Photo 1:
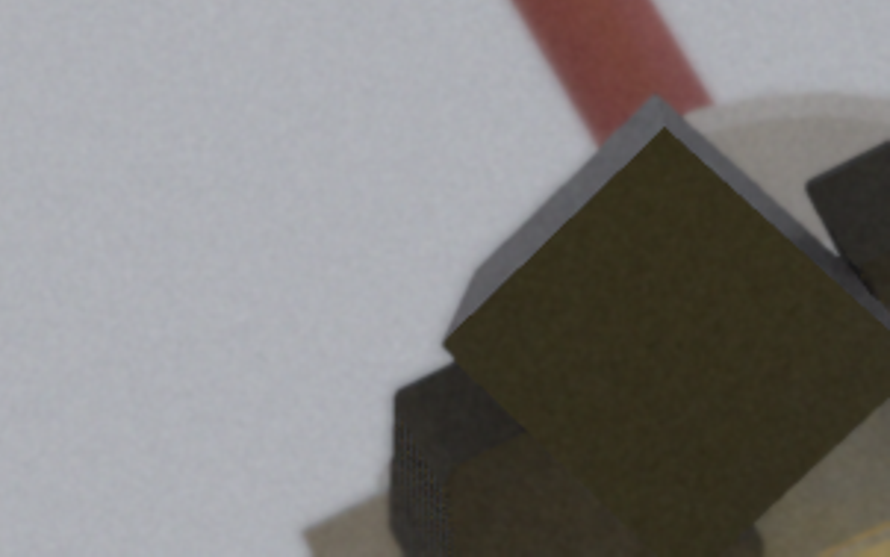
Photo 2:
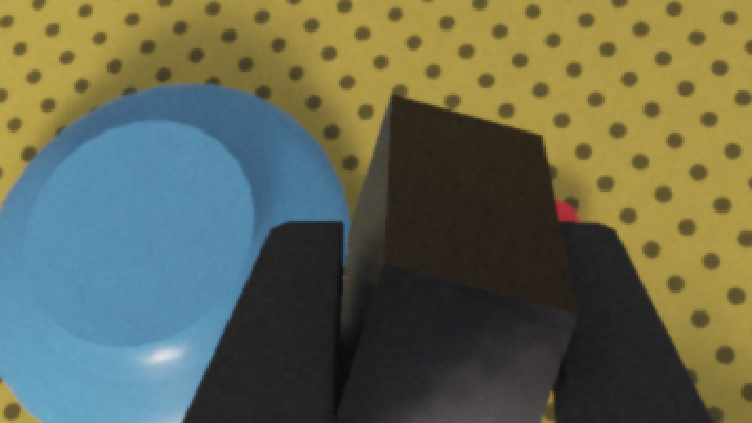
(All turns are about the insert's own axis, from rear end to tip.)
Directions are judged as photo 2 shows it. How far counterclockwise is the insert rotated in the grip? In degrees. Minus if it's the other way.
-16
